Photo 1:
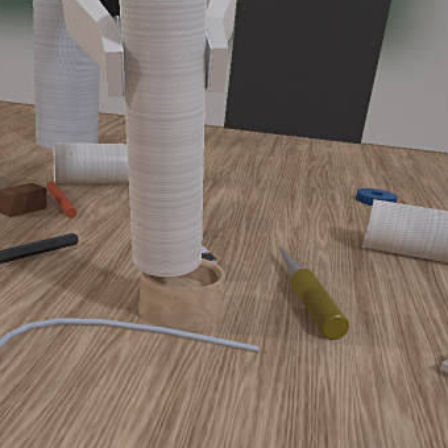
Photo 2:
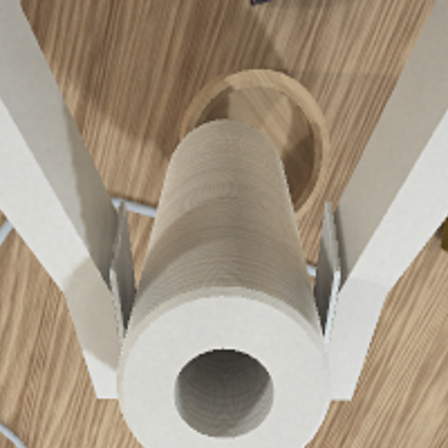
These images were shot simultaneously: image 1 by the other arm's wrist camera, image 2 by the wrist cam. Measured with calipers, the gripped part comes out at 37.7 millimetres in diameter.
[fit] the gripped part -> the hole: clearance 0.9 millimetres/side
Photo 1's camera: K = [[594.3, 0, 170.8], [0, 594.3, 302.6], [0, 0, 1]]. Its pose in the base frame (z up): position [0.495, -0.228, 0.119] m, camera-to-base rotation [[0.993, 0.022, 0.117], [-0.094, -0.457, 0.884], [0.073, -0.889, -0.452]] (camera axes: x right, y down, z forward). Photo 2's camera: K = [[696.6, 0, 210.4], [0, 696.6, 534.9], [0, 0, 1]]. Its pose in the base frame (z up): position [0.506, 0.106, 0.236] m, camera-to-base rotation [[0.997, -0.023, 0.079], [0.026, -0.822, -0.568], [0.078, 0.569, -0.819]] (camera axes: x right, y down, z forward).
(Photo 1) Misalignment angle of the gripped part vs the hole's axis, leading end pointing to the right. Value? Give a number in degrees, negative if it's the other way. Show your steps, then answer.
Leading end at [167, 259]
50 mm back along its center line: [165, 172]
If it were straight, that would be at [173, 168]
The difference has a component of 7.6 px to the left
At about 1.97 px/mm, that's 7.6 / 1.97 = 3.9 mm
Its tail end leans asin(3.9 / 50) = 4° that way, so its leading end points to the right
So: 4
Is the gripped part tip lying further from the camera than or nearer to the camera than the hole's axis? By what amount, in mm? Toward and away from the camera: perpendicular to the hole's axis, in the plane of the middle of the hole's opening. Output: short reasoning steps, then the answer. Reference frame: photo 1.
Leading end at [167, 259], hole at [183, 270]
Gap along the axis ≈ 10.0 mm
Pushed straight in, it lands at [165, 275]
Its miss has a component of 6.2 px nearer to the camera
Scale that way ≈ 0.72 px/mm
Offset = 6.2 / 0.72 = 8.6 mm
So: 8.6 mm nearer
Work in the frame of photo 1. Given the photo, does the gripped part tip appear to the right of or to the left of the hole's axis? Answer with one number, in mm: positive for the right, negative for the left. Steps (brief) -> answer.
Leading end at [167, 259], hole at [183, 270]
Gap along the axis ≈ 10.0 mm
Pushed straight in, it lands at [165, 275]
Its miss has a component of 17.0 px to the left
Scale that way ≈ 1.78 px/mm
Offset = 17.0 / 1.78 = 9.6 mm
So: -9.6
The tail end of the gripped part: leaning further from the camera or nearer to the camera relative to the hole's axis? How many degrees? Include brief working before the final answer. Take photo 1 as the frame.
If it were straight, the gripped part would be seen about 67° from end-on
It's seen about 61° from end-on
Its tail end leans 67 - 61 = 6° nearer to the camera, so its leading end points further from the camera
So: 6° nearer
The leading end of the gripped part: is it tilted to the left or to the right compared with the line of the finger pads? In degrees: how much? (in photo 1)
0°
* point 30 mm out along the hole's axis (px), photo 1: [187, 220]
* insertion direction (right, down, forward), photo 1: [-0.07, 0.89, 0.45]
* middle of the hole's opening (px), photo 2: [256, 158]
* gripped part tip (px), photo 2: [225, 187]
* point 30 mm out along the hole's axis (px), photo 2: [269, 171]
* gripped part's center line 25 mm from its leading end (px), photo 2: [225, 211]
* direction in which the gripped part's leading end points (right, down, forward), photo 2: [0.02, -0.65, 0.76]
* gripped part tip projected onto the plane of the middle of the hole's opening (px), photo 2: [222, 182]
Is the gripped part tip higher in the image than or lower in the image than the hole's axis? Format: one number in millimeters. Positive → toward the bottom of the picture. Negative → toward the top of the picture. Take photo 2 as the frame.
6.9
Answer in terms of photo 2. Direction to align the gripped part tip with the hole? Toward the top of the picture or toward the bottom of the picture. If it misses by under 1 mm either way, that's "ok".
up
